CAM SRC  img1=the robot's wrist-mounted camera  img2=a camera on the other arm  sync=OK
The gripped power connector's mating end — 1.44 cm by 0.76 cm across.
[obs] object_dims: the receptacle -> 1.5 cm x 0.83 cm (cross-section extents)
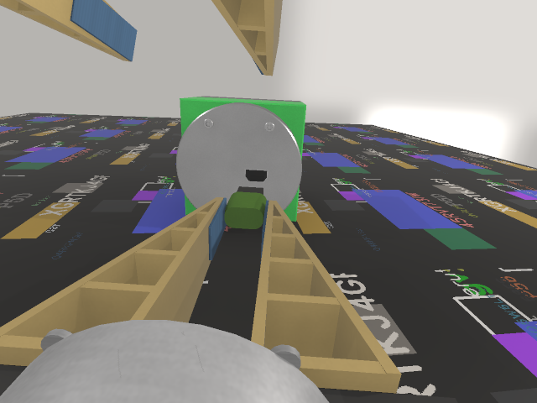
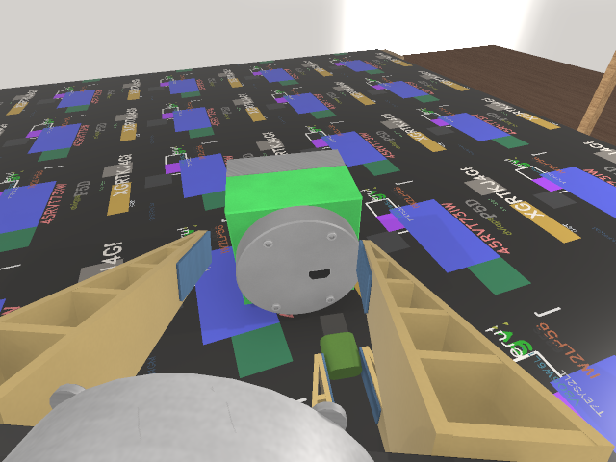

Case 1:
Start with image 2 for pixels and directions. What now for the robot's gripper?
It's lined up and straight, so guide it straight in.
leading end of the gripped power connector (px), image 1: [251, 193]
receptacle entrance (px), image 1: [256, 175]
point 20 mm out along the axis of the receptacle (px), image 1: [253, 184]
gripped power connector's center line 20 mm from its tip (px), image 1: [247, 205]
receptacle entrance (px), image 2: [319, 274]
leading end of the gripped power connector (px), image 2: [331, 318]
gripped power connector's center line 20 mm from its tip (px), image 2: [338, 345]
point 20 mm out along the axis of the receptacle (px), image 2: [325, 295]
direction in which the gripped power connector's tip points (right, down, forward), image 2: [-0.16, -0.62, 0.76]
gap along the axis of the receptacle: 38 mm
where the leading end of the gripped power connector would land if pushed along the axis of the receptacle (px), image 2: [319, 274]
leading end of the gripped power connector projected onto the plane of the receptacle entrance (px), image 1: [256, 175]
